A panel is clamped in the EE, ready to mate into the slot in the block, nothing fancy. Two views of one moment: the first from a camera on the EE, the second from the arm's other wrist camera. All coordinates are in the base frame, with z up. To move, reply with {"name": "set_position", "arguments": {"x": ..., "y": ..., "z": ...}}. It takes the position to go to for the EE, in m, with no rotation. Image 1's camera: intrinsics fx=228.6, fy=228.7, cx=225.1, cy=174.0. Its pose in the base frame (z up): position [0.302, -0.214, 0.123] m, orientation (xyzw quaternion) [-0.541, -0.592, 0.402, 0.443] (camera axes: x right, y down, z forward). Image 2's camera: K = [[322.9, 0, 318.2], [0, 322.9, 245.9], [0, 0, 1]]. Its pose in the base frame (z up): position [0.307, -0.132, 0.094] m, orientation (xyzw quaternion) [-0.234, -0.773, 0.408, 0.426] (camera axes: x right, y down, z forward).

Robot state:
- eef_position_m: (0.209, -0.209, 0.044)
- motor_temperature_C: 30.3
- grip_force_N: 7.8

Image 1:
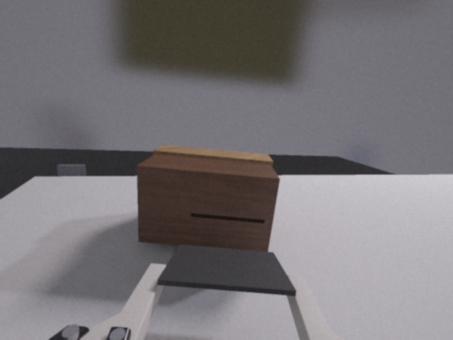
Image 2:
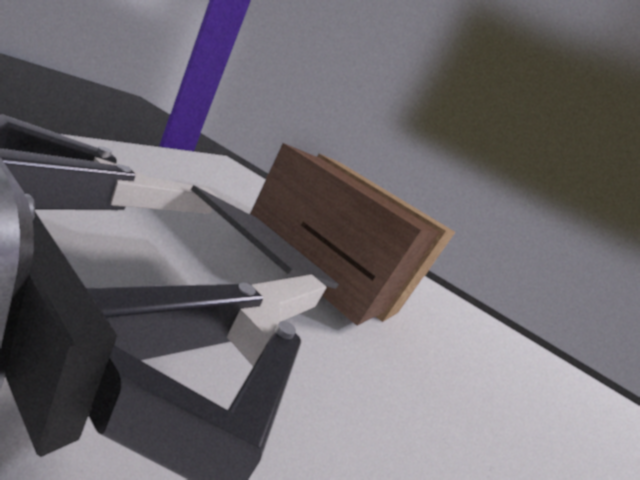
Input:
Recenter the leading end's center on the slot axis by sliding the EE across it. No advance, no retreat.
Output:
{"name": "set_position", "arguments": {"x": 0.209, "y": -0.209, "z": 0.044}}
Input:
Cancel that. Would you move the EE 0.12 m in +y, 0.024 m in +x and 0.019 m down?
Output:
{"name": "set_position", "arguments": {"x": 0.233, "y": -0.089, "z": 0.025}}
